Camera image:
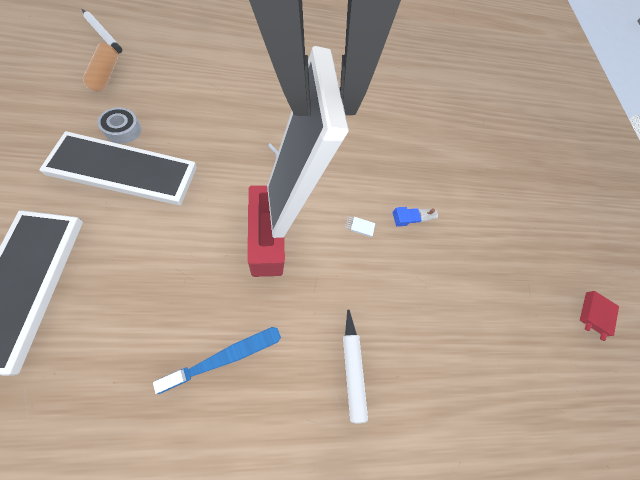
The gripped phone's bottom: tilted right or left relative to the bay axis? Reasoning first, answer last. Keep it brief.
Bottom at (275, 211)
50 mm back along its center line: (288, 181)
If it were straight, that would be at (276, 178)
The difference has a component of 12.5 px right
At about 1.41 px/mm, that's 12.5 / 1.41 = 8.9 mm
Its upper end leans asin(8.9 / 50) = 10° that way, so its bottom points left
Answer: Left
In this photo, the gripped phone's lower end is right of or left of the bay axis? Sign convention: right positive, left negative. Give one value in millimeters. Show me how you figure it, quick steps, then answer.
Bottom at (275, 211), bay at (266, 218)
Gap along the axis ≈ 11.3 mm
Pushed straight in, it lands at (275, 216)
Its miss has a component of 9.0 px right
Scale that way ≈ 1.12 px/mm
Offset = 9.0 / 1.12 = 8.0 mm
Answer: +8.0
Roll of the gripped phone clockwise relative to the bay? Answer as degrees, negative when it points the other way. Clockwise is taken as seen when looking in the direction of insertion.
-5
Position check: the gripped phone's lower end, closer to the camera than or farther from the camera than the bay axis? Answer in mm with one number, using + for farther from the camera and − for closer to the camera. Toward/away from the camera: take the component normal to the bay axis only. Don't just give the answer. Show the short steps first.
Bottom at (275, 211), bay at (266, 218)
Gap along the axis ≈ 11.3 mm
Pushed straight in, it lands at (275, 216)
Its miss has a component of 1.6 px farther from the camera
Scale that way ≈ 1.0 px/mm
Offset = 1.6 / 1.0 = 1.6 mm
Answer: +1.6
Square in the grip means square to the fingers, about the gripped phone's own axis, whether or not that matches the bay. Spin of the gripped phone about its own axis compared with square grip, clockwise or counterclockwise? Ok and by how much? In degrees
Counterclockwise, 9°
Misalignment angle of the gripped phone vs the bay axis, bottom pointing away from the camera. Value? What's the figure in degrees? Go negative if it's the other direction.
+1
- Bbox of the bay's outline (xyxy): [258, 192, 274, 246]
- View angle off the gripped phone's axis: 28°
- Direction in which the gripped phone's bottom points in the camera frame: [-0.32, 0.34, 0.88]
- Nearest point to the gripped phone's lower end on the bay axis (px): (266, 212)
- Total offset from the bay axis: 8.1 mm
